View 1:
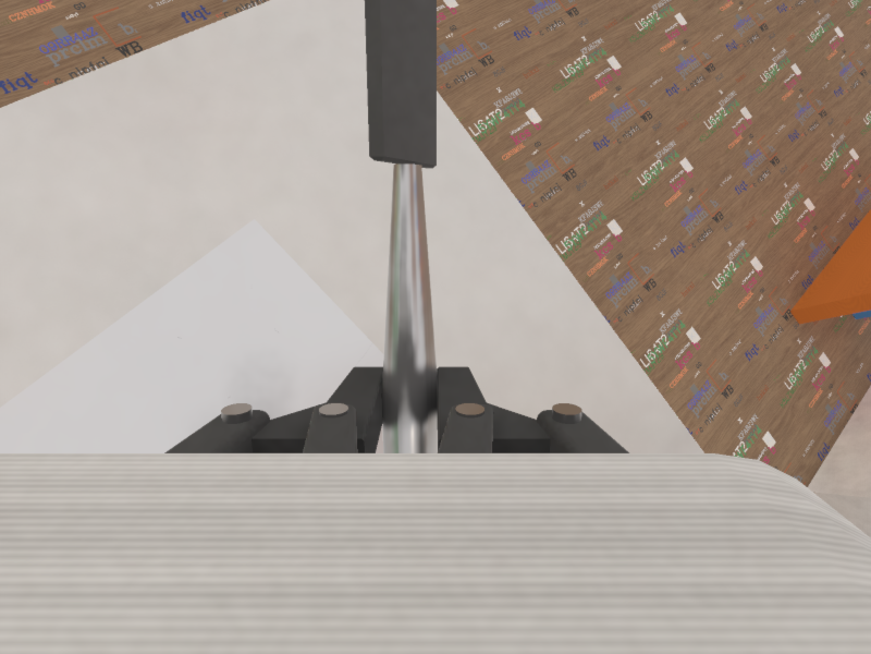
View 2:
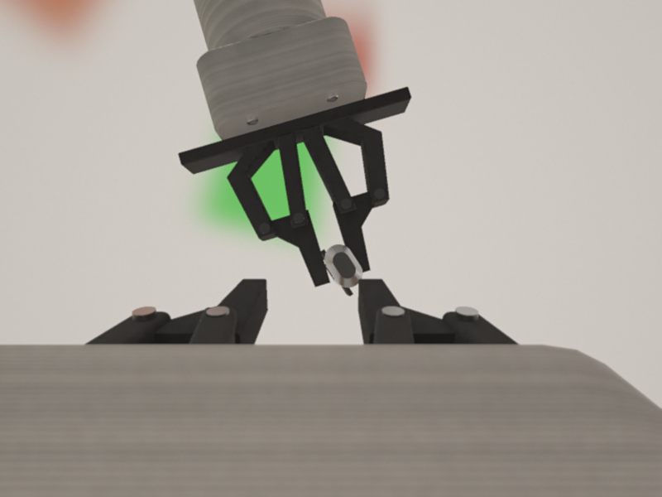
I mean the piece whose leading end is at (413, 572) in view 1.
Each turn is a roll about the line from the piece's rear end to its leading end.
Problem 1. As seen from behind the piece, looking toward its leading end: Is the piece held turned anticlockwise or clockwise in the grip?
Clockwise

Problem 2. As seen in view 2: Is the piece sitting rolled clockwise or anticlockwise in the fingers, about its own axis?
Anticlockwise

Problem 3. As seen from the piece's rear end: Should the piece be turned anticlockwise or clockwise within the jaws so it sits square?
Anticlockwise
